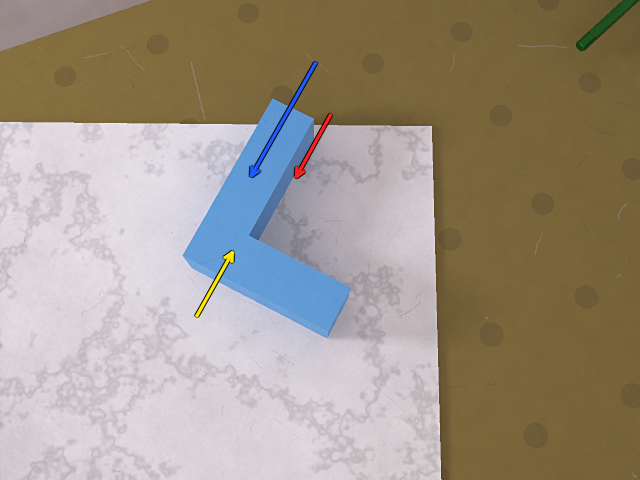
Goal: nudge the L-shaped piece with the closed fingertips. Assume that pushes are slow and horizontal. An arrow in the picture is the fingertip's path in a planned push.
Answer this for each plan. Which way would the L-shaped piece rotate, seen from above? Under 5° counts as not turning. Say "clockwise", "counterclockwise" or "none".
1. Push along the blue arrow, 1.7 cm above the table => counterclockwise
